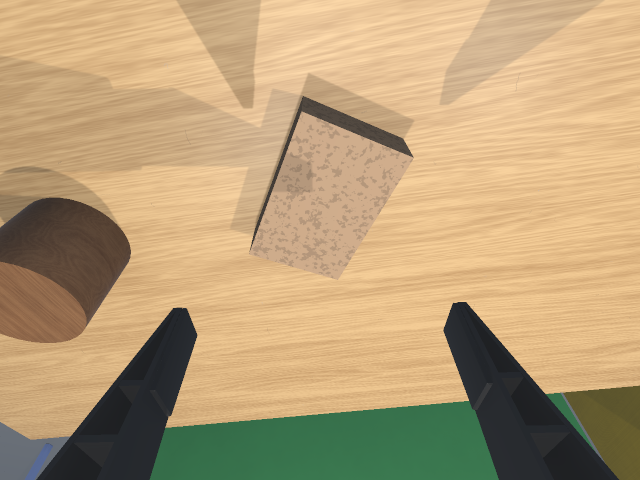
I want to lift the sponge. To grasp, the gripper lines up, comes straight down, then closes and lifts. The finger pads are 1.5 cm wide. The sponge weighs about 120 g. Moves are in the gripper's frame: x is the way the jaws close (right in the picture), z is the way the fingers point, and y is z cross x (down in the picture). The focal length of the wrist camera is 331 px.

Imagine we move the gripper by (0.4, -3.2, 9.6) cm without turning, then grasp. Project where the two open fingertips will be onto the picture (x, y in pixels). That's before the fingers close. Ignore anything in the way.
(238, 128) and (408, 125)

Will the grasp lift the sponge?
No.

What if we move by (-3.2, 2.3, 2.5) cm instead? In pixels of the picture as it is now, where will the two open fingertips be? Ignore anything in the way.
(150, 310) and (346, 306)

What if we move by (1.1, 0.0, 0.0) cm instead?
(225, 320) and (479, 315)

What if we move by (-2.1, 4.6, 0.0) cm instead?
(170, 390) and (374, 386)

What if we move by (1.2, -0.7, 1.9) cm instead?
(234, 268) and (468, 263)
